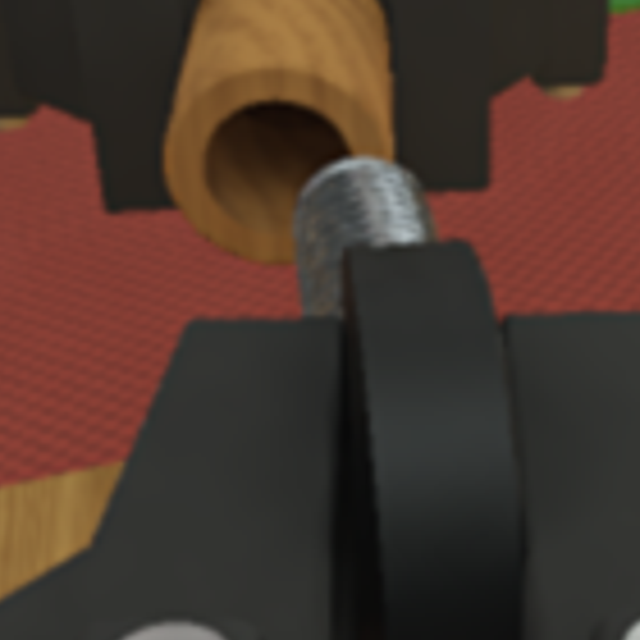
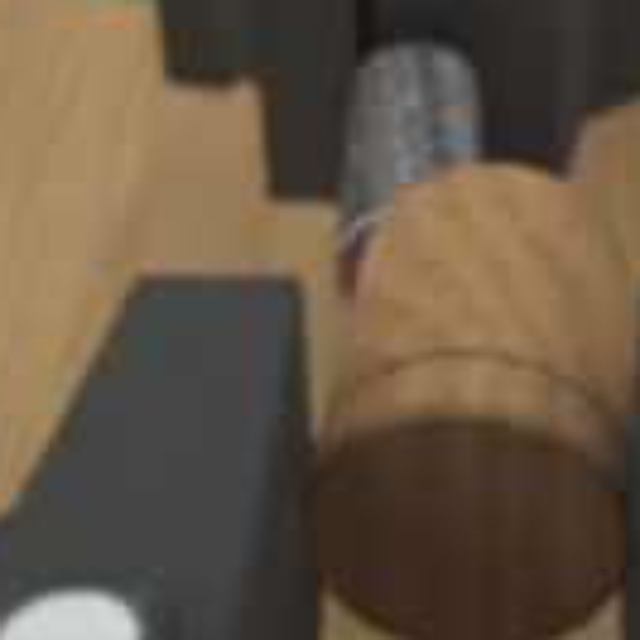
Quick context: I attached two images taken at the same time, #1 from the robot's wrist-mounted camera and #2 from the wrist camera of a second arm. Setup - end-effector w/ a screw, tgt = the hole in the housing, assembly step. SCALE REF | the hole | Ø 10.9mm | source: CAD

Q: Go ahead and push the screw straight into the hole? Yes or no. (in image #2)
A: No. Tilt the screw's back end 4.9° to the right, pivoting on its tip. Shift the screw 5 mm to the right and 3 mm toward the viewer. Then push it straight in.
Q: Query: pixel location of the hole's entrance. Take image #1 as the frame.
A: (279, 169)
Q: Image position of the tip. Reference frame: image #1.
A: (361, 217)
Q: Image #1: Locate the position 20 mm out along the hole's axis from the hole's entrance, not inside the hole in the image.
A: (264, 317)
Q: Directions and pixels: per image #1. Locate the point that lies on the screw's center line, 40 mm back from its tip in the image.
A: (432, 605)
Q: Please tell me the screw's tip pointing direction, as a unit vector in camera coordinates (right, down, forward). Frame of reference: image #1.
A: [-0.14, -0.56, 0.82]
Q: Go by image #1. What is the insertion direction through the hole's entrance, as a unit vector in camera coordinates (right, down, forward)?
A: [-0.05, -0.56, 0.83]
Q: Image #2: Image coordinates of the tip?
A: (408, 274)
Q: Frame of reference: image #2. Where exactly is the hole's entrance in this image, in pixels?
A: (496, 280)
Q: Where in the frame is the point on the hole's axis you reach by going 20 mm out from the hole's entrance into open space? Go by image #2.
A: (514, 131)
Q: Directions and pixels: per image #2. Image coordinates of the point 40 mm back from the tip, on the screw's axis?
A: (419, 25)
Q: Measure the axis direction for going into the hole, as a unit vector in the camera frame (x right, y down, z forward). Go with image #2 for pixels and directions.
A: [-0.08, 0.56, -0.82]
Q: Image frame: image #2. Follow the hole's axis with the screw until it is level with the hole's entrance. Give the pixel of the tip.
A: (402, 306)
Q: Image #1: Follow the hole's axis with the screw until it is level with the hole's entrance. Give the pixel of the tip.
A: (361, 193)
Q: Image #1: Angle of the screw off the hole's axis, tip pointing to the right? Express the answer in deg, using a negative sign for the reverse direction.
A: -5.0
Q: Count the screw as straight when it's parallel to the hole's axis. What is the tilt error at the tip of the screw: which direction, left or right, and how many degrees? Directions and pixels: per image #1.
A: Left, 5.0°
